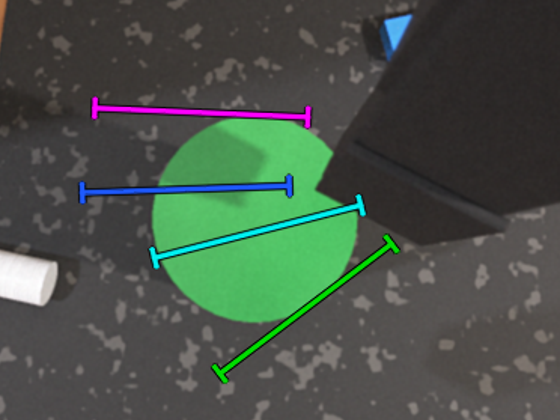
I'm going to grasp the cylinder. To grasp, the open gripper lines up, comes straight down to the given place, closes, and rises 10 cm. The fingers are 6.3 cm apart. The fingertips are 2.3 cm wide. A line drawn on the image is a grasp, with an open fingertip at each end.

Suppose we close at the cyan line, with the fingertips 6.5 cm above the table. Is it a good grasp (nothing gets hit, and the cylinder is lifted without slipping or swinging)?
Yes.
